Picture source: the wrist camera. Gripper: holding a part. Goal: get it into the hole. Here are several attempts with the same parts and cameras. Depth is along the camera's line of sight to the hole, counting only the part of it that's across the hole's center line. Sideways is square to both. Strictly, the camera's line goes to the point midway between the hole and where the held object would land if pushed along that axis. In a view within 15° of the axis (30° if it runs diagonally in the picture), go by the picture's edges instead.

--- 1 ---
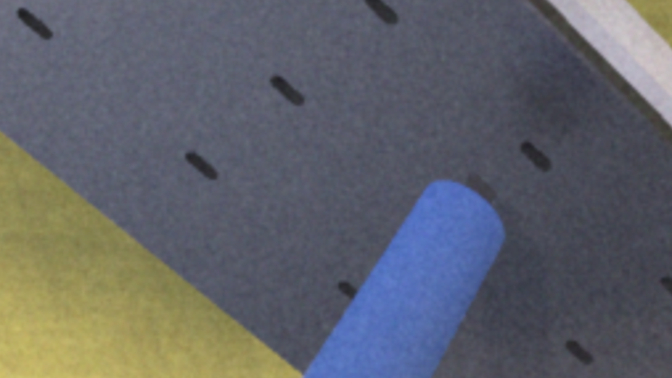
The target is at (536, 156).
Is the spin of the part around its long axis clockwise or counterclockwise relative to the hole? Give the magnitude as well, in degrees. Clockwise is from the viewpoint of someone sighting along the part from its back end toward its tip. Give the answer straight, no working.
0°

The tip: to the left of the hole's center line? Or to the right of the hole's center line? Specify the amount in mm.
left, 3.2 mm
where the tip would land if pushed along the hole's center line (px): (501, 153)

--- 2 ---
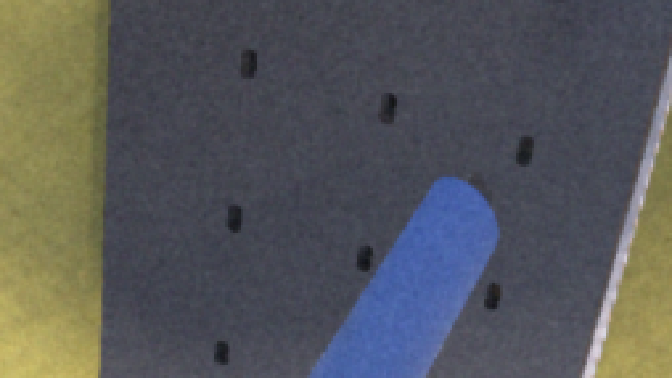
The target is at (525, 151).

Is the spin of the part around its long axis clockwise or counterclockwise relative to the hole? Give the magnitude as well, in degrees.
counterclockwise, 37°

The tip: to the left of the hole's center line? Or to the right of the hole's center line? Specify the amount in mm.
left, 2.0 mm
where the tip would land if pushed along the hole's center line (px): (522, 119)

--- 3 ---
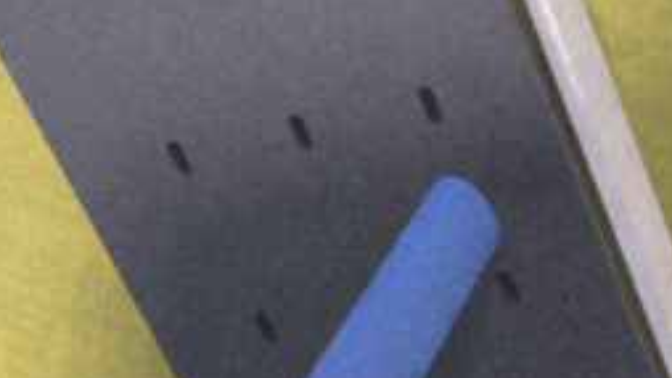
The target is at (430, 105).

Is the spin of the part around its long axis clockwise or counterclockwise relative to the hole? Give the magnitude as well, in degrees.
0°

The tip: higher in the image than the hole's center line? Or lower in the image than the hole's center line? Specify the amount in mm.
lower, 9.3 mm
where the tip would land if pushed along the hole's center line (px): (488, 179)

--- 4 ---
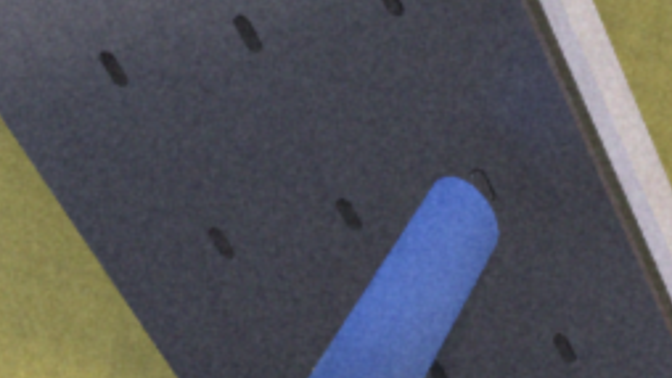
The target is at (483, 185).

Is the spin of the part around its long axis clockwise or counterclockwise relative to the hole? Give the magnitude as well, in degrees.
0°

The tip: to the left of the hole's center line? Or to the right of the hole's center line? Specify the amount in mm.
0.0 mm
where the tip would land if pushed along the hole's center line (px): (483, 185)

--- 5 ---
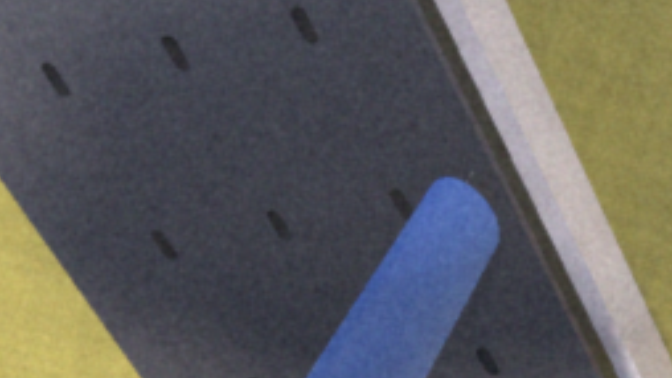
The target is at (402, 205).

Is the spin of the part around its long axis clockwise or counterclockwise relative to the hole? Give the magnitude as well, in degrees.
counterclockwise, 5°

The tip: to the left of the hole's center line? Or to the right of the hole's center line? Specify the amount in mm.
right, 5.2 mm
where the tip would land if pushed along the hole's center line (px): (483, 184)

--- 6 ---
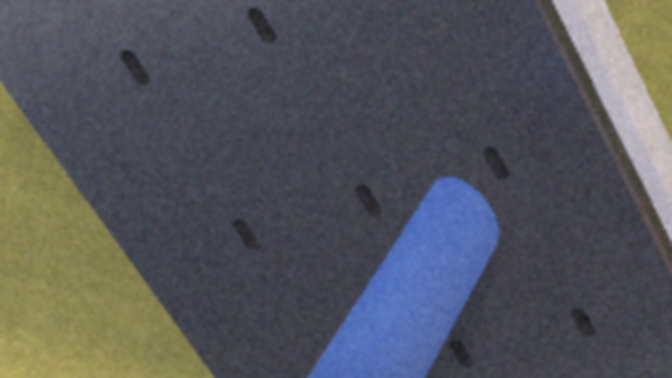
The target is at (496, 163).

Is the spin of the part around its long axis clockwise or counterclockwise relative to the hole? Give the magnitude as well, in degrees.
0°

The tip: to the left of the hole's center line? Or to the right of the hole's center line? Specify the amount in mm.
0.0 mm
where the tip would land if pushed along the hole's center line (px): (495, 163)

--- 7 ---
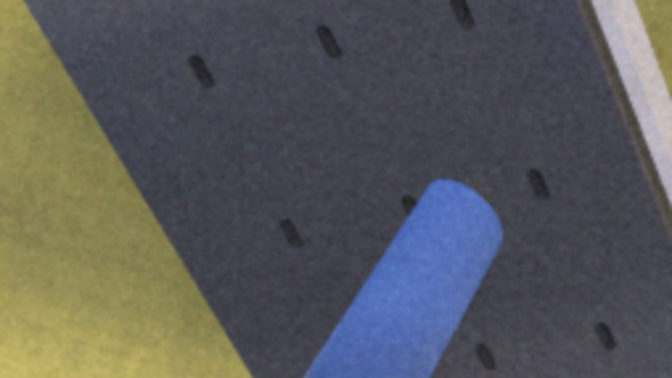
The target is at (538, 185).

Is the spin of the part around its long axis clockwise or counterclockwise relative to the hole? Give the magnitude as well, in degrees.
counterclockwise, 19°

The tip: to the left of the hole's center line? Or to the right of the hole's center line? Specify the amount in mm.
left, 5.0 mm
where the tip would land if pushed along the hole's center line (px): (516, 129)

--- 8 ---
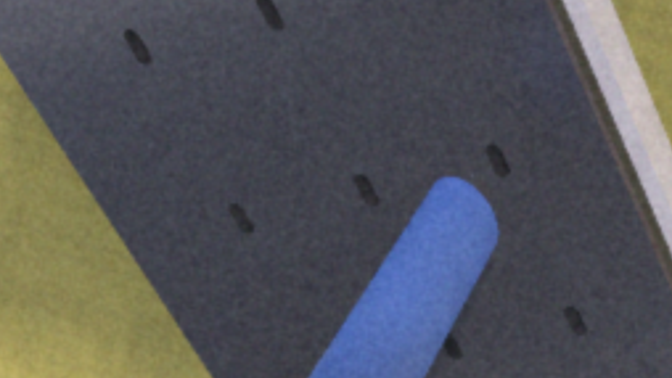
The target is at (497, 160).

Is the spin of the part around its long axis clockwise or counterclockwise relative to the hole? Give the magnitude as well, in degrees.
0°

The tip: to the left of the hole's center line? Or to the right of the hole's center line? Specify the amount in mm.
0.0 mm
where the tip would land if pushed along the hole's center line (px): (497, 160)
